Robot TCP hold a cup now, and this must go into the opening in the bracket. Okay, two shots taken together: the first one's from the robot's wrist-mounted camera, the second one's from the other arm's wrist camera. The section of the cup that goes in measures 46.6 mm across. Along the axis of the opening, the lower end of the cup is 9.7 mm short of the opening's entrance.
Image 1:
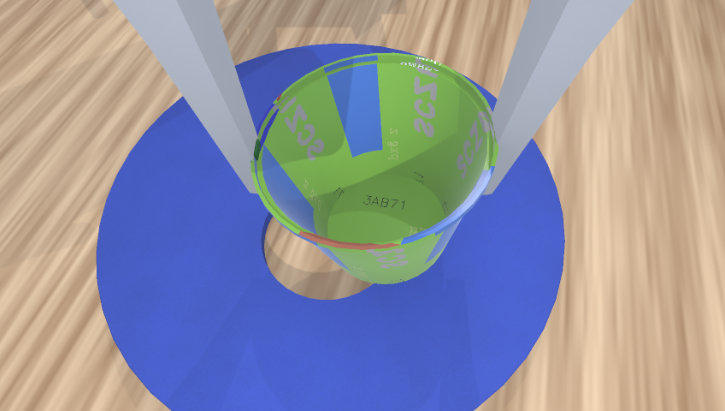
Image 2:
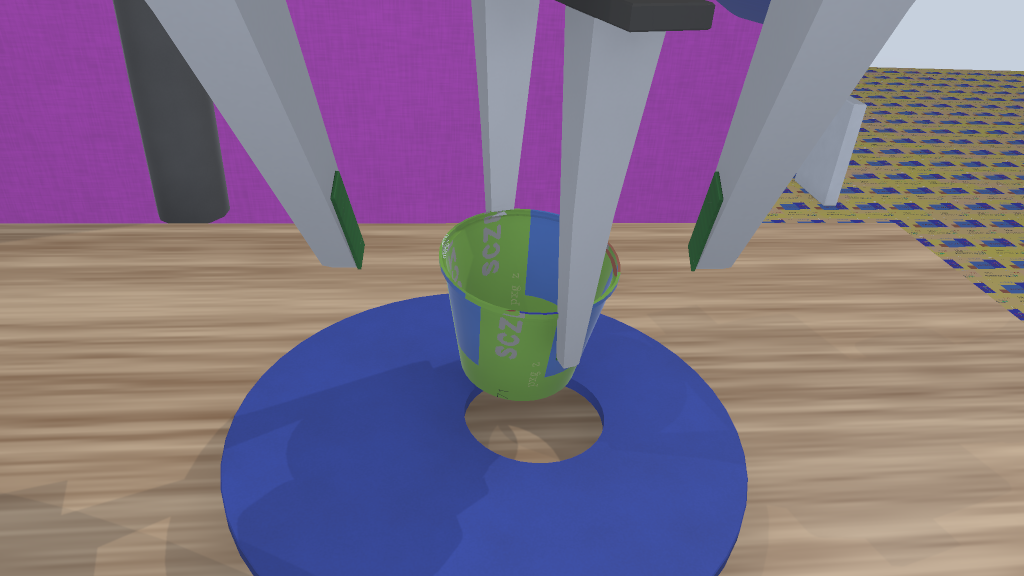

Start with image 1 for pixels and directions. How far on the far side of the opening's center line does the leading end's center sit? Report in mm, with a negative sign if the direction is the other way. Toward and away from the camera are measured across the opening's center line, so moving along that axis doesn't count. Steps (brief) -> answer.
Image 1: leading end at (385, 224), opening at (329, 232)
Image 2: leading end at (517, 359), opening at (534, 412)
Let g be the gap along the axis, d the offset away from image 1's camera, and s the offset to the right in image 1
s ≈ 22.0 mm
In image 1 it looks -1.2 mm out along the axis: 0.45 g + 0.88 d - 0.14 s = -1.2
In image 2 it looks 20.7 mm out along the axis: 0.76 g - 0.33 d + 0.56 s = 20.7
Solving: g = 9.8 mm, d = -2.9 mm
Answer: -2.9
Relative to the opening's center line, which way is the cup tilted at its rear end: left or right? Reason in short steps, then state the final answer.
Leading end at (385, 224)
50 mm back along its center line: (370, 139)
If it were straight, that would be at (392, 139)
The difference has a component of 21.8 px left
At about 3.69 px/mm, that's 21.8 / 3.69 = 5.9 mm
Its rear end leans asin(5.9 / 50) = 7° that way, so its leading end points right
Answer: Left
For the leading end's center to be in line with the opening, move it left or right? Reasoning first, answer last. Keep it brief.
Leading end at (385, 224), opening at (329, 232)
Gap along the axis ≈ 9.7 mm
Pushed straight in, it lands at (384, 236)
Its miss has a component of 55.1 px right
Scale that way ≈ 2.5 px/mm
Offset = 55.1 / 2.5 = 22.0 mm
Answer: Left
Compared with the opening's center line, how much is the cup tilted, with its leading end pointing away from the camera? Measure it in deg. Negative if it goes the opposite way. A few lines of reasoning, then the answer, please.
Leading end at (385, 224)
50 mm back along its center line: (370, 139)
If it were straight, that would be at (392, 139)
The difference has a component of 2.5 px away from the camera
At about 2.91 px/mm, that's 2.5 / 2.91 = 0.9 mm
Its rear end leans asin(0.9 / 50) = 1° that way, so its leading end points toward the camera
Answer: -1
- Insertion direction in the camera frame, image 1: [0.01, 0.50, 0.87]
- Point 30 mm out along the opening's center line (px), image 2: (539, 349)
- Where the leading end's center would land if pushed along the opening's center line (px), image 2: (516, 377)
